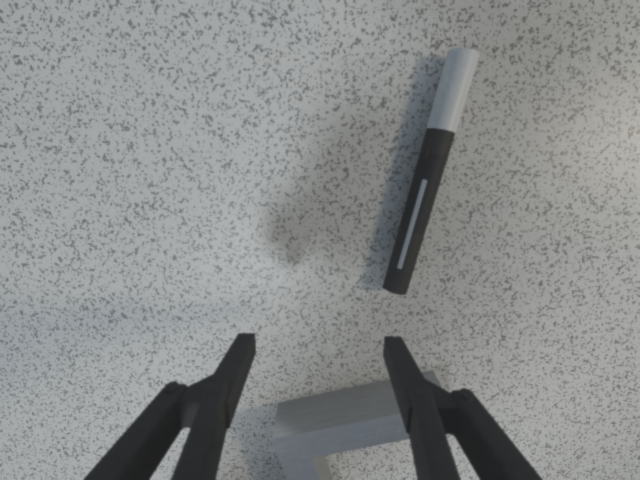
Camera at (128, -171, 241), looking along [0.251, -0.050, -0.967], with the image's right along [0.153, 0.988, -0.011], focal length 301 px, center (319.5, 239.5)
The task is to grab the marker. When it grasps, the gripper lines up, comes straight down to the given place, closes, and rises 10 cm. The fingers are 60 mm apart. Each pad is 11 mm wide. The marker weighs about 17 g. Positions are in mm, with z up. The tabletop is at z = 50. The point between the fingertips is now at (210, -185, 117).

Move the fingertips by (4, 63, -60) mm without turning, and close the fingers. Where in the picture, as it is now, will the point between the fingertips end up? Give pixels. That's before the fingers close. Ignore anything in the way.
(416, 283)

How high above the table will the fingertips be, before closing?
7 mm

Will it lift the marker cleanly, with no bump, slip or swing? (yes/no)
yes

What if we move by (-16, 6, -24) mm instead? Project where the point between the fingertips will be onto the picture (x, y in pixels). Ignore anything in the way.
(326, 291)

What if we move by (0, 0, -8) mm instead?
(319, 335)

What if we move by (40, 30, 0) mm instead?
(391, 406)
